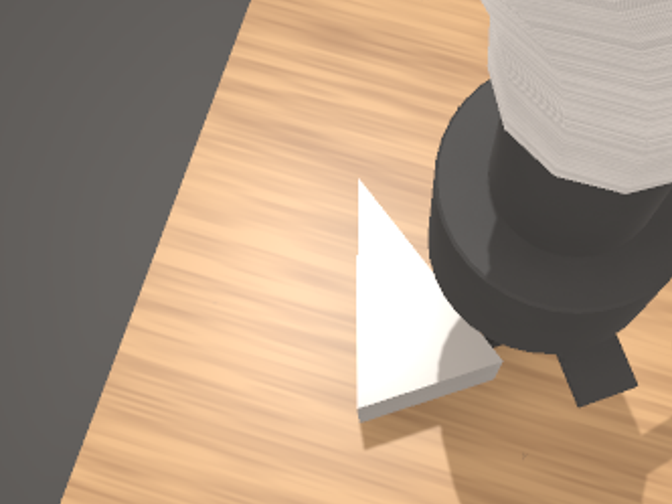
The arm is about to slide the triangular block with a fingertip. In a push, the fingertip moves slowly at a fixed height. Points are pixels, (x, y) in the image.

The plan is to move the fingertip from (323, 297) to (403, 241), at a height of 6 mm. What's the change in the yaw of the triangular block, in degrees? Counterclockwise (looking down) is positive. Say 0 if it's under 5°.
-32

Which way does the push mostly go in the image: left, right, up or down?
right
